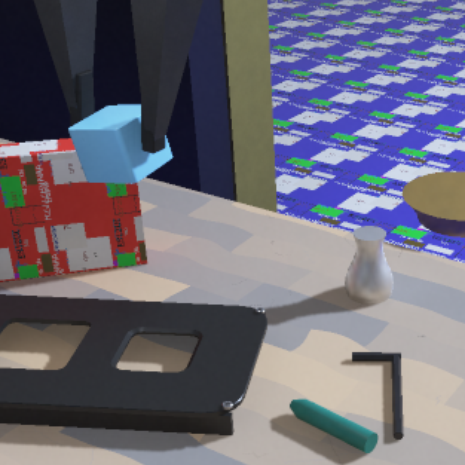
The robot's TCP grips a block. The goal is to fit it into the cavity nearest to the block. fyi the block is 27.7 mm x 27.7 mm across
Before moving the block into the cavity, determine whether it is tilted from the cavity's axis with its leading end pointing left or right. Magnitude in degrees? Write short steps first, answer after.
Leading end at (130, 169)
20 mm back along its center line: (115, 125)
If it were straight, that would be at (124, 124)
The difference has a component of 9.4 px left
At about 2.48 px/mm, that's 9.4 / 2.48 = 3.8 mm
Its upper end leans asin(3.8 / 20) = 11° that way, so its leading end points right
Answer: Right, 11 degrees

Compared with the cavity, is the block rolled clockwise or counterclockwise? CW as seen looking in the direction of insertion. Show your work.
Across its leading end, its midline runs from (109, 183) to (150, 156)
Matched to the cavity, that would run from (120, 182) to (139, 157)
So it's rolled about 22° clockwise
Answer: Clockwise

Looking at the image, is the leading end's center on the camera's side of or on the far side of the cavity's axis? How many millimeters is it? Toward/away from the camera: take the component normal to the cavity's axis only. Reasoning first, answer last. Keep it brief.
Leading end at (130, 169), cavity at (157, 348)
Gap along the axis ≈ 92.5 mm
Pushed straight in, it lands at (154, 349)
Its miss has a component of 0.4 px towards the camera
Scale that way ≈ 1.12 px/mm
Offset = 0.4 / 1.12 = 0.4 mm
Answer: Camera's side, 0.4 mm
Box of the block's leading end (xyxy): [85, 156, 175, 184]
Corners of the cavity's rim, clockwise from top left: (133, 328), (200, 332), (183, 370), (112, 366)
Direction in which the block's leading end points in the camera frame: [0.17, 0.85, 0.50]
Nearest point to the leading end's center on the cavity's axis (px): (135, 168)
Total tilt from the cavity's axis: 11 degrees
